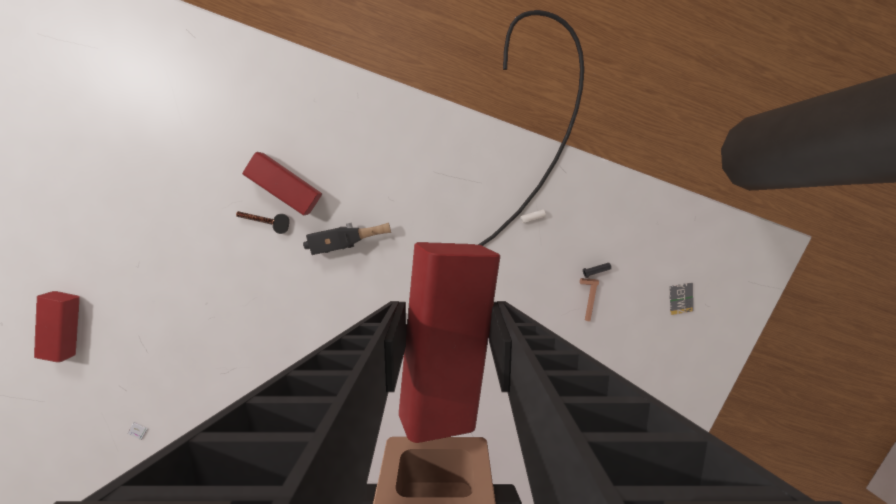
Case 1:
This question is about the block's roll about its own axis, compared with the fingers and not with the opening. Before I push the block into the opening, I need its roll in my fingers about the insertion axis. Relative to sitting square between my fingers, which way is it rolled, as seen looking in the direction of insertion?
Counterclockwise
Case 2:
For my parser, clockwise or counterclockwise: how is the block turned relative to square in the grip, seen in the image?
counterclockwise
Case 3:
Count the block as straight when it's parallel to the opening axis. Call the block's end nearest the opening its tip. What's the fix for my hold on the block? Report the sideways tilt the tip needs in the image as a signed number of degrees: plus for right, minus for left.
6°
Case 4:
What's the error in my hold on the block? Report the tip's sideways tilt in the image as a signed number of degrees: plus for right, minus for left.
-6°
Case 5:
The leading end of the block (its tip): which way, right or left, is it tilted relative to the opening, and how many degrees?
Left, 6°
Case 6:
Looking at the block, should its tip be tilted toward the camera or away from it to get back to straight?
away
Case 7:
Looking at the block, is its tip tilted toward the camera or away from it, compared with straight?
toward
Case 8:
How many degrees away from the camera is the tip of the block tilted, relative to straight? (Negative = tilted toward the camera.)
-5°
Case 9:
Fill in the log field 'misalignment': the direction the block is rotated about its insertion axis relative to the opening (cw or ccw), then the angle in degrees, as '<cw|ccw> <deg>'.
ccw 22
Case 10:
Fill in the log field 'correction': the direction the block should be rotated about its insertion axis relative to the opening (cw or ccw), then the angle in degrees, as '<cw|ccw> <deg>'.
cw 22
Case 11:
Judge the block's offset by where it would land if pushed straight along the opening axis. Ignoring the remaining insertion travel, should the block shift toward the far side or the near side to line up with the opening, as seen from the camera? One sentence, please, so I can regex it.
It should shift toward the near side.
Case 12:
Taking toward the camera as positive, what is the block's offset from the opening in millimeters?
-9.2 mm
